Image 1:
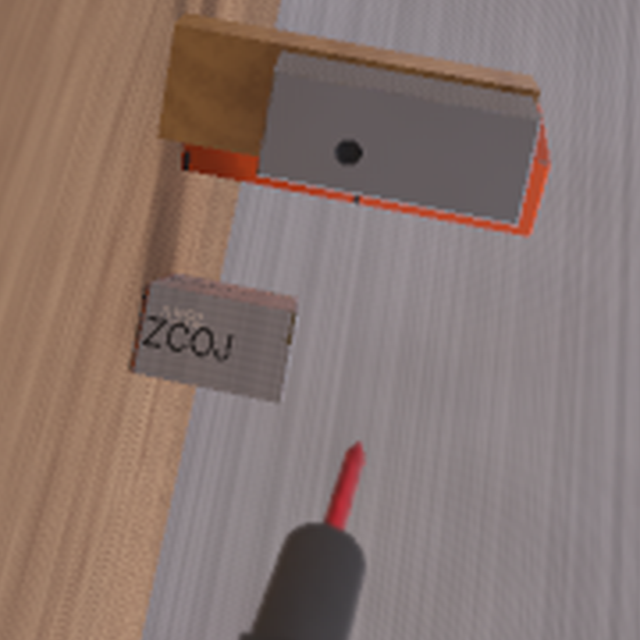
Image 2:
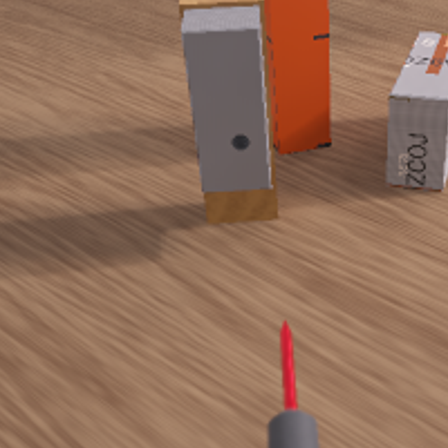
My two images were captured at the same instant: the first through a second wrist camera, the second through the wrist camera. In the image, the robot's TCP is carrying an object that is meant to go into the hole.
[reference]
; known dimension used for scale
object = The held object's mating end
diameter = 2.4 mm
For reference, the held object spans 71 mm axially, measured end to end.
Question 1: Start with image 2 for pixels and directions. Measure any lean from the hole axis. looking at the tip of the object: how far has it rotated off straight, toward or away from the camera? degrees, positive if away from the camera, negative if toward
-7°
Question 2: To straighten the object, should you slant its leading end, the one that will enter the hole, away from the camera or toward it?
away
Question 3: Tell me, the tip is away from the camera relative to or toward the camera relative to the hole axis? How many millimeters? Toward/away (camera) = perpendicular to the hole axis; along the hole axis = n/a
Toward, 5.8 mm
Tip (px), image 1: (359, 442)
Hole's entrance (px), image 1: (348, 152)
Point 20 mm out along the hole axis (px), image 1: (345, 185)
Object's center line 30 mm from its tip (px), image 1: (314, 590)
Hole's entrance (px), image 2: (240, 142)
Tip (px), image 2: (284, 320)
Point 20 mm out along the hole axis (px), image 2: (240, 176)
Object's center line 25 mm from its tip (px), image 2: (292, 425)
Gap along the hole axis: 88.8 mm
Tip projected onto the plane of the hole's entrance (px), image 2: (271, 123)
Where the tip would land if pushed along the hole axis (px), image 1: (367, 205)
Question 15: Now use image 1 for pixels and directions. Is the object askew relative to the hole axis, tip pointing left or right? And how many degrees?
Right, 7°
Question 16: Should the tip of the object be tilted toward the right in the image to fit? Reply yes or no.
no
